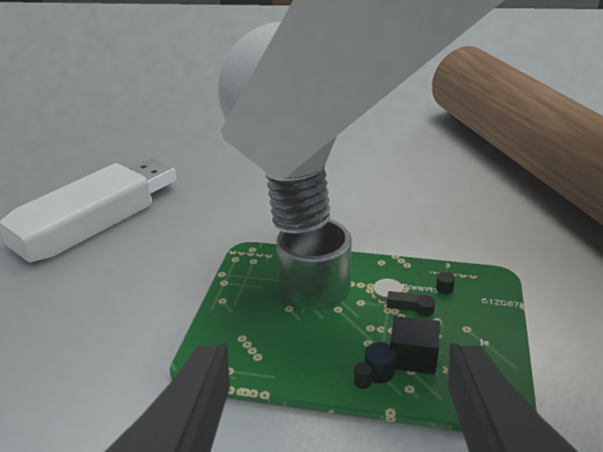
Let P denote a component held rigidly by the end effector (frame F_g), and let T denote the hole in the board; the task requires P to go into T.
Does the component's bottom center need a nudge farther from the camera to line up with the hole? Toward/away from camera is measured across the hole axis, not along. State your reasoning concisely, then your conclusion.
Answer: Bottom at (302, 220), hole at (313, 237)
Gap along the axis ≈ 4.3 mm
Pushed straight in, it lands at (302, 235)
Its miss has a component of 2.1 px farther from the camera
Scale that way ≈ 2.43 px/mm
Offset = 2.1 / 2.43 = 0.9 mm
=> No
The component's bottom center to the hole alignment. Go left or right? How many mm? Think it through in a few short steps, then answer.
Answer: Bottom at (302, 220), hole at (313, 237)
Gap along the axis ≈ 4.3 mm
Pushed straight in, it lands at (302, 235)
Its miss has a component of 11.2 px left
Scale that way ≈ 4.21 px/mm
Offset = 11.2 / 4.21 = 2.7 mm
=> 2.7 mm right
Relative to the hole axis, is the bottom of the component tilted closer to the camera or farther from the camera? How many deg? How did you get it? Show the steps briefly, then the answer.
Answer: If it were straight, the component would be seen about 56° from end-on
It's seen about 63° from end-on
Its upper end leans 63 - 56 = 7° farther from the camera, so its bottom points closer to the camera
=> 7° closer
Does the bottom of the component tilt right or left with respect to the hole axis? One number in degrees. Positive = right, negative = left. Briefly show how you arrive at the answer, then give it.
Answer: Bottom at (302, 220)
30 mm back along its center line: (285, 95)
If it were straight, that would be at (297, 100)
The difference has a component of 12.6 px left
At about 4.75 px/mm, that's 12.6 / 4.75 = 2.7 mm
Its upper end leans asin(2.7 / 30) = 5° that way, so its bottom points right
=> 5
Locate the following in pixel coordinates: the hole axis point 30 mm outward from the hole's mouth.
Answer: (311, 121)
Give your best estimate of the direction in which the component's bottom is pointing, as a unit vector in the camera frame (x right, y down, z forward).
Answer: [0.11, 0.88, 0.46]
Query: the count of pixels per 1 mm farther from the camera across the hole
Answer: 2.4
